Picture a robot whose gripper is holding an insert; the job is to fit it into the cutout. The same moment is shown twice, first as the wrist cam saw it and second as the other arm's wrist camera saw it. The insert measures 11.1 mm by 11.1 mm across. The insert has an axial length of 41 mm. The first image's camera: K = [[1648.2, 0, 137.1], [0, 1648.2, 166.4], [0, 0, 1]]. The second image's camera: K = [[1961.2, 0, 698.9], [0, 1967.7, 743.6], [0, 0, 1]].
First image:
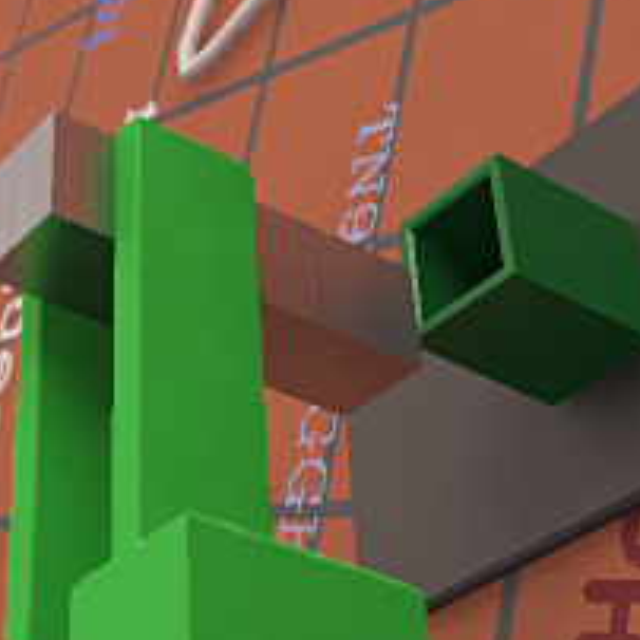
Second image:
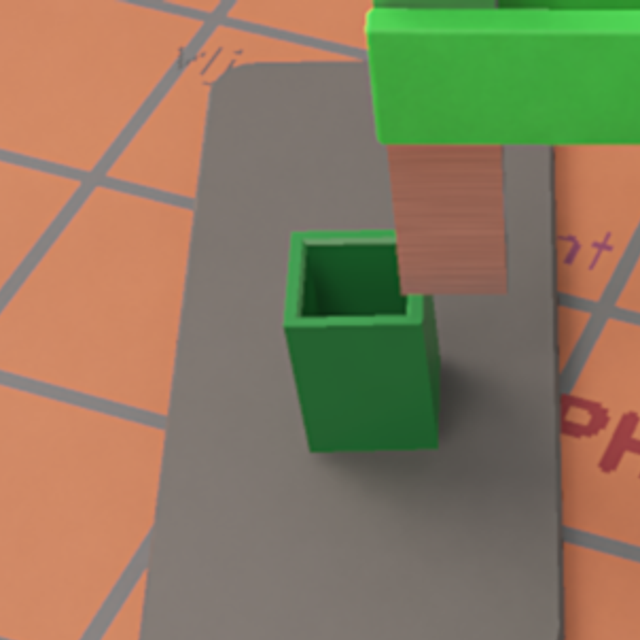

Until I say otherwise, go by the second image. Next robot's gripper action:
Shift the insert 11 mm left and 6 mm to the far side. Then guide it straight in.
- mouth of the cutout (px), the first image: (452, 247)
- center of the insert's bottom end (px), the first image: (377, 343)
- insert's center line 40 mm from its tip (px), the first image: (27, 197)
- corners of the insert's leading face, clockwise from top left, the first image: (335, 321), (410, 269), (422, 367), (344, 417)
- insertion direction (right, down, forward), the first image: [0.82, 0.38, 0.42]
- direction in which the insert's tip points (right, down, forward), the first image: [0.82, 0.36, 0.45]
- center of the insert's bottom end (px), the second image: (455, 258)
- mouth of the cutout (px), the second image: (355, 276)
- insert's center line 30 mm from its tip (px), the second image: (438, 15)
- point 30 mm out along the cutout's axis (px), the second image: (318, 47)
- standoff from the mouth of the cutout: 7 mm
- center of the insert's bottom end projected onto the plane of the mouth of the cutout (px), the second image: (460, 305)
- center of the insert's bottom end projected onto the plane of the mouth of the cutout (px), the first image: (430, 366)
